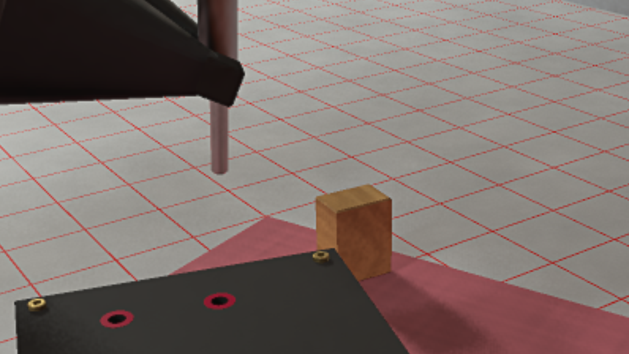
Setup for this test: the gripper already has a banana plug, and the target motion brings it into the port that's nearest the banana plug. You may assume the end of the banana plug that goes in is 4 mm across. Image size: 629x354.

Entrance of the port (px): (219, 301)
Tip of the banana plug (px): (219, 172)
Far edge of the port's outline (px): (219, 296)
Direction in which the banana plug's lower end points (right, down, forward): [-0.05, 0.85, 0.52]
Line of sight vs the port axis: 60°
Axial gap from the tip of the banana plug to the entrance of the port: 34 mm
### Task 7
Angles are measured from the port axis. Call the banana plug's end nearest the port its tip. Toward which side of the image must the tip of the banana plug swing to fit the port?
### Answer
Right
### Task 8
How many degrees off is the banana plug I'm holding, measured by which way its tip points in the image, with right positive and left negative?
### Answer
-4°
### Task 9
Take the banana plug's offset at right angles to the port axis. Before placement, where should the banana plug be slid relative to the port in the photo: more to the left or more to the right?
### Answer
It should be slid more to the left.
